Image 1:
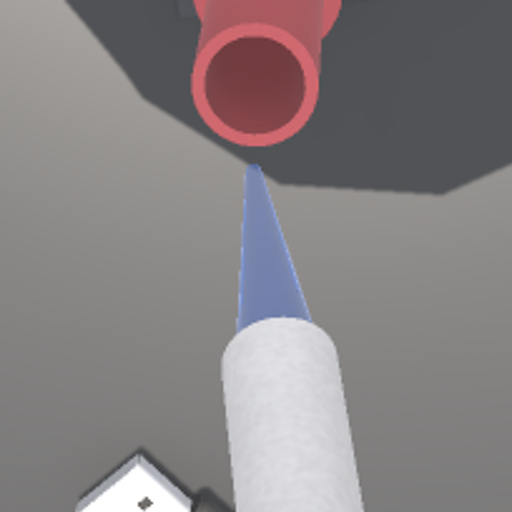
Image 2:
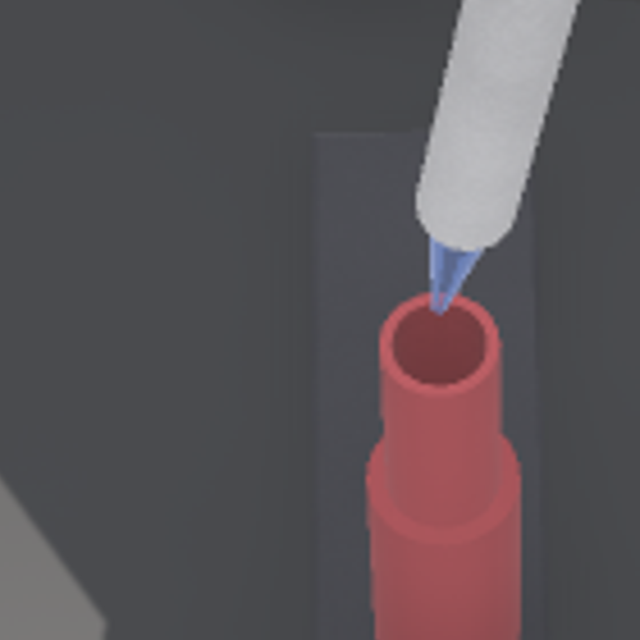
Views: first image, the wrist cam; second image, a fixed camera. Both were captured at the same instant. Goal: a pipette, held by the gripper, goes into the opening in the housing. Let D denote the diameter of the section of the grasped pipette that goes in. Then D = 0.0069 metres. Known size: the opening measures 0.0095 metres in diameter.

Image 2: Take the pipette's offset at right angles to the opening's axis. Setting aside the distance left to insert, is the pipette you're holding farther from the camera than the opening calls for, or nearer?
Nearer

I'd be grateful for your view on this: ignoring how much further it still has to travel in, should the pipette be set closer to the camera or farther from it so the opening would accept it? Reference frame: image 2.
farther

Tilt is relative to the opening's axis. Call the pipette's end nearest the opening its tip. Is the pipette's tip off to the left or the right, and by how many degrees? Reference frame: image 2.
The left, 6°

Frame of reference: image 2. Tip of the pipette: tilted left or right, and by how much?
Left by 6°

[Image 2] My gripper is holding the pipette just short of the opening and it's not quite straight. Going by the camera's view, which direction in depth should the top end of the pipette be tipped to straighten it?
Away from the camera

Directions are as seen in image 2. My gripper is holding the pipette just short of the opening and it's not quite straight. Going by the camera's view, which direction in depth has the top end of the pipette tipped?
Toward the camera
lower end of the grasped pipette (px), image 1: [253, 170]
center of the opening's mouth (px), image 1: [254, 86]
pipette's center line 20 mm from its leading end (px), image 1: [271, 306]
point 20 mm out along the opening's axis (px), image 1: [243, 173]
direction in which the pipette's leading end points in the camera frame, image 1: [-0.08, -0.71, 0.70]
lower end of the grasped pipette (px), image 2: [438, 307]
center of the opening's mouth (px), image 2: [439, 344]
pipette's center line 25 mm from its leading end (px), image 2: [463, 213]
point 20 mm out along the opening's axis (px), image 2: [436, 239]
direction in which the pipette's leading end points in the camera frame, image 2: [-0.16, 0.35, 0.92]
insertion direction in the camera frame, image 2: [-0.05, 0.52, 0.86]
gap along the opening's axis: 12.3 mm
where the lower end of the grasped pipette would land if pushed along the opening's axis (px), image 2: [440, 370]
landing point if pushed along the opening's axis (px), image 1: [259, 117]
